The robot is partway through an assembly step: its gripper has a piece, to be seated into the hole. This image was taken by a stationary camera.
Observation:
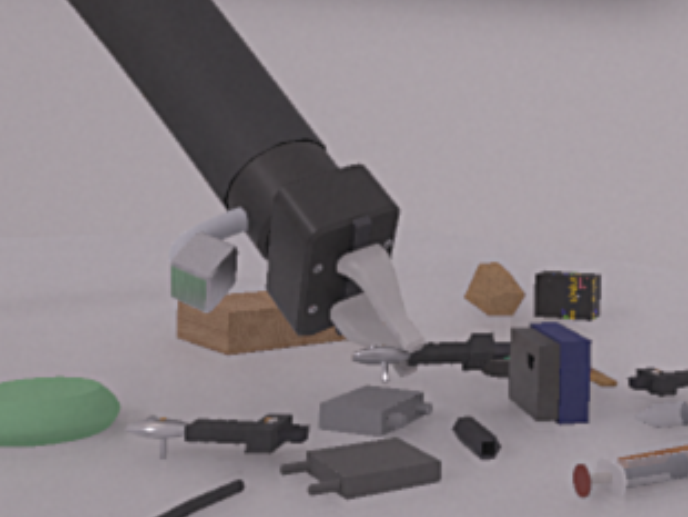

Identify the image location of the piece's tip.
(508, 350)

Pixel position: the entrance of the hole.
(530, 361)

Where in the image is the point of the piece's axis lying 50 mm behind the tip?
(417, 354)

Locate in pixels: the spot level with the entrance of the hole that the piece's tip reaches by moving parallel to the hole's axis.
(533, 349)

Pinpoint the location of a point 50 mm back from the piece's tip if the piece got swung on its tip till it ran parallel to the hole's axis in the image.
(417, 354)

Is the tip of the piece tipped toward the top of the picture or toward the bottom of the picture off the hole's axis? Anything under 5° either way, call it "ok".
ok

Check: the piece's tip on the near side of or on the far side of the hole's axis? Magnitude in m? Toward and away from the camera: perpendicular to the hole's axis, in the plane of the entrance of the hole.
Unclear from this view: somewhere between 0.0150 m to the near side and 0.0030 m to the far side. I'd look again from closer, or from another side.

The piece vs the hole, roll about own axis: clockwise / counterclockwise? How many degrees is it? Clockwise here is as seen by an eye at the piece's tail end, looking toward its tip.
Can't tell exactly from this view: somewhere between 8° clockwise and 38° counterclockwise. A closer look or another angle would help.
